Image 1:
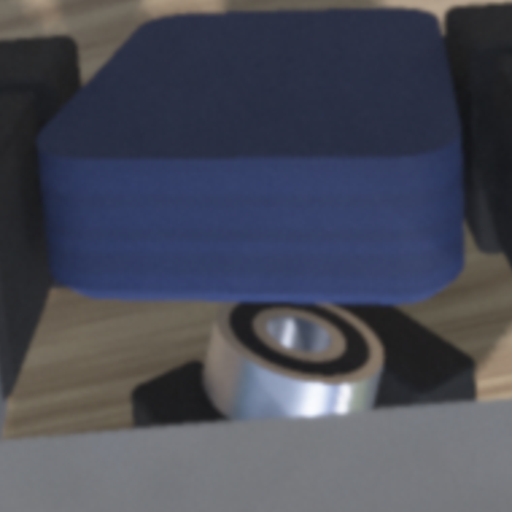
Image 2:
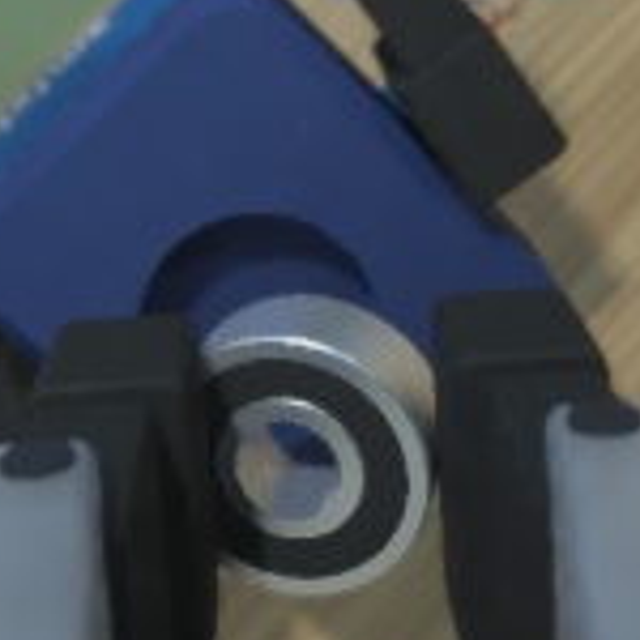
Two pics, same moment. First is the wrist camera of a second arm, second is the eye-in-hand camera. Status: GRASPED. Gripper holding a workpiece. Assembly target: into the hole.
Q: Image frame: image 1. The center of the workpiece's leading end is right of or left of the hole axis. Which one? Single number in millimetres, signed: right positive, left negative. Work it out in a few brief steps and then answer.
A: Leading end at (299, 333), hole at (257, 182)
Gap along the axis ≈ 22.9 mm
Pushed straight in, it lands at (289, 170)
Its miss has a component of 32.5 px right
Scale that way ≈ 7.76 px/mm
Offset = 32.5 / 7.76 = 4.2 mm
=> 4.2

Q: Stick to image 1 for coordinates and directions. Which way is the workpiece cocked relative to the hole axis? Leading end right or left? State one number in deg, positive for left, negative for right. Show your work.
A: Leading end at (299, 333)
10 mm back along its center line: (283, 404)
If it were straight, that would be at (303, 401)
The difference has a component of 20.3 px left
At about 7.43 px/mm, that's 20.3 / 7.43 = 2.7 mm
Its back end leans asin(2.7 / 10) = 16° that way, so its leading end points right
=> -16

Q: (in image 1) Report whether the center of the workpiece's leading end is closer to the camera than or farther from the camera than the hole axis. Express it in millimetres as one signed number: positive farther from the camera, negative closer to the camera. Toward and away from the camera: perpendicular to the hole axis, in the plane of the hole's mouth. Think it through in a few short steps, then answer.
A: Image 1: leading end at (299, 333), hole at (257, 182)
Image 2: leading end at (314, 420), hole at (259, 331)
Let g be the gap along the axis, d the offset away from image 1's camera, and s the offset to the right in image 1
s ≈ 4.2 mm
In image 1 it looks 19.6 mm out along the axis: 0.91 g - 0.42 d + 0.01 s = 19.6
In image 2 it looks 7.3 mm out along the axis: 0.34 g + 0.73 d - 0.59 s = 7.3
Solving: g = 22.8 mm, d = 2.8 mm
=> 2.8

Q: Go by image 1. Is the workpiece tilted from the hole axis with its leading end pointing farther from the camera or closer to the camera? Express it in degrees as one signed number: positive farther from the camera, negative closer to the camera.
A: 5
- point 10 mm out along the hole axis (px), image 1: (262, 256)
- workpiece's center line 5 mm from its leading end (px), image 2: (299, 450)
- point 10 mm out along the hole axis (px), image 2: (257, 368)
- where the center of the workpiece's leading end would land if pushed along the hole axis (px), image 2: (309, 328)

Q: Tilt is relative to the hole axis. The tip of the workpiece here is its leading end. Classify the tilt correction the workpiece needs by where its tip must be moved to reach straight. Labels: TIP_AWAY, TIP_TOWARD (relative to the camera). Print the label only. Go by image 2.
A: TIP_AWAY

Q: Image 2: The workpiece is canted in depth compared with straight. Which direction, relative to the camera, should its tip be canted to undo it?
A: Away from the camera
